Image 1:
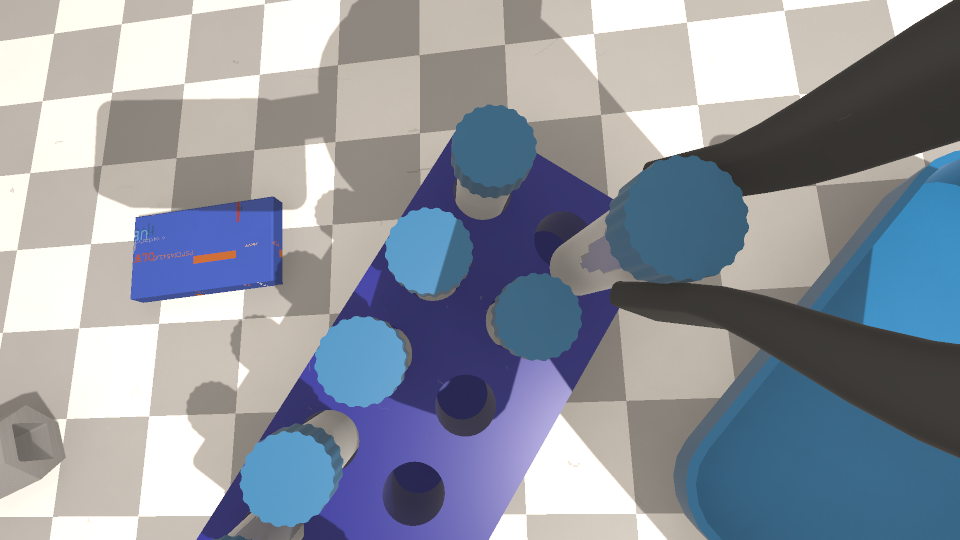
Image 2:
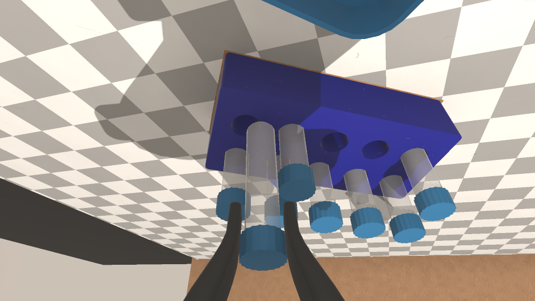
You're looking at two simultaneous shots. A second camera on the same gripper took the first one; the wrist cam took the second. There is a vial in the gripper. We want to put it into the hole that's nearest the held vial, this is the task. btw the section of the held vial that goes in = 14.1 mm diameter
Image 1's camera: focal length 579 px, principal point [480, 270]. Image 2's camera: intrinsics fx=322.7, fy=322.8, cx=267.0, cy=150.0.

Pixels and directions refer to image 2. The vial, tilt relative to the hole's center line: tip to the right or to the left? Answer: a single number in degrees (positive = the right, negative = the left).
-0.7

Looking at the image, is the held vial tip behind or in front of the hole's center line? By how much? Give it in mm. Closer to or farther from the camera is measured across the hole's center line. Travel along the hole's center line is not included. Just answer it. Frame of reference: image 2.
4.3 mm in front

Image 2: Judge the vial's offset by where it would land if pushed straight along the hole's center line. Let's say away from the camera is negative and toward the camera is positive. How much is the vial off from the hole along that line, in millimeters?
+4.3 mm

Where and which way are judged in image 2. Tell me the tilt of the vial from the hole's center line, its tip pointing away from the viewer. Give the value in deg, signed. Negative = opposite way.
0.0
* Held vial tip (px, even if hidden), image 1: [576, 268]
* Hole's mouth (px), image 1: [563, 239]
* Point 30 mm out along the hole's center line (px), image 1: [591, 217]
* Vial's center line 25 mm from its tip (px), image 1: [602, 256]
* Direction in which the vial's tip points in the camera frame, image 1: [-0.06, 0.10, 0.99]
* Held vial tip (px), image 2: [260, 130]
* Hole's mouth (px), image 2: [246, 126]
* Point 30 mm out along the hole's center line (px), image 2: [244, 169]
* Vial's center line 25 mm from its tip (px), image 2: [261, 168]
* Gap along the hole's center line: 8.0 mm
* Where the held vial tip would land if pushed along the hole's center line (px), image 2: [260, 120]
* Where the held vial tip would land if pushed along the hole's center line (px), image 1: [569, 271]

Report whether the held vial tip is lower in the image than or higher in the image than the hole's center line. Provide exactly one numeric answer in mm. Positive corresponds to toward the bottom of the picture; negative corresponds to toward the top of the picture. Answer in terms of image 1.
8.6

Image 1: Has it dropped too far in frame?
Yes
